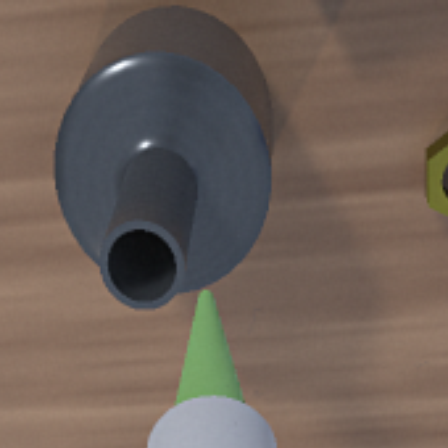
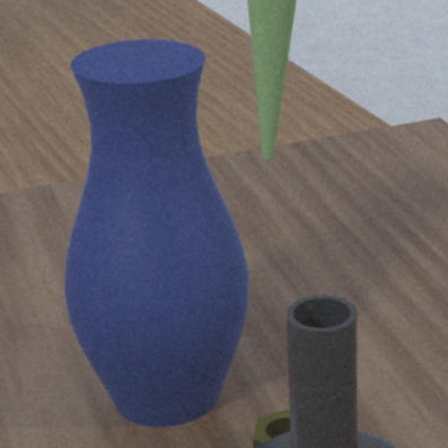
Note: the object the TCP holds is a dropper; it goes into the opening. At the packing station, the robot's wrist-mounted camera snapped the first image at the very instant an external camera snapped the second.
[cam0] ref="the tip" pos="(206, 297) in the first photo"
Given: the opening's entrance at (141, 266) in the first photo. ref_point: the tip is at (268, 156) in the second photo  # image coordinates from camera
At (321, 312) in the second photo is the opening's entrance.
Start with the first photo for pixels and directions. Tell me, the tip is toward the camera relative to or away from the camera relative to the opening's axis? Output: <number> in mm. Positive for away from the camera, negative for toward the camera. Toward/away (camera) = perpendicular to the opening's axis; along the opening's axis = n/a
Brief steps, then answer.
The first photo: tip at (206, 297), opening at (141, 266)
The second photo: tip at (268, 156), opening at (321, 312)
Let g be the gap along the axis, d the offset away from the first photo's camera, and s the offset to the right in the first photo
s ≈ 10.3 mm
In the first photo it looks 1.1 mm out along the axis: 0.35 g + 0.93 d - 0.07 s = 1.1
In the second photo it looks 30.4 mm out along the axis: 0.86 g + 0.03 d + 0.52 s = 30.4
Solving: g = 29.4 mm, d = -9.1 mm
Answer: -9.1
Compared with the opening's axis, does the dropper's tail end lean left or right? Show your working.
Tip at (206, 297)
30 mm back along its center line: (210, 415)
If it were straight, that would be at (193, 397)
The difference has a component of 20.7 px right
At about 8.3 px/mm, that's 20.7 / 8.3 = 2.5 mm
Its tail end leans asin(2.5 / 30) = 5° that way, so its tip points left
Answer: Right
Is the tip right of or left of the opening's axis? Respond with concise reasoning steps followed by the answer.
Tip at (206, 297), opening at (141, 266)
Gap along the axis ≈ 29.6 mm
Pushed straight in, it lands at (215, 223)
Its miss has a component of 64.5 px right
Scale that way ≈ 6.26 px/mm
Offset = 64.5 / 6.26 = 10.3 mm
Answer: Right
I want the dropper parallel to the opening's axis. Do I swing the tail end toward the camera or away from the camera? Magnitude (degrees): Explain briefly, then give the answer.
Tip at (206, 297)
30 mm back along its center line: (210, 415)
If it were straight, that would be at (193, 397)
The difference has a component of 14.1 px away from the camera
At about 7.84 px/mm, that's 14.1 / 7.84 = 1.8 mm
Its tail end leans asin(1.8 / 30) = 3° that way, so its tip points toward the camera
Answer: 3° toward
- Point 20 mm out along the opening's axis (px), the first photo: (129, 316)
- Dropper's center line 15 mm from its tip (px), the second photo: (269, 81)
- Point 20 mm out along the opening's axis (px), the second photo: (320, 222)
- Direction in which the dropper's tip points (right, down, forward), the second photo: [-0.05, 0.93, 0.36]
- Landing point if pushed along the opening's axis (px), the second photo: (273, 289)
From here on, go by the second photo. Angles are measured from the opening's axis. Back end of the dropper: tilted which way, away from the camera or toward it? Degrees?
Away from the camera, 5°
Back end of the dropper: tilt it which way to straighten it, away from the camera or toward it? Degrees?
Toward the camera, 5°
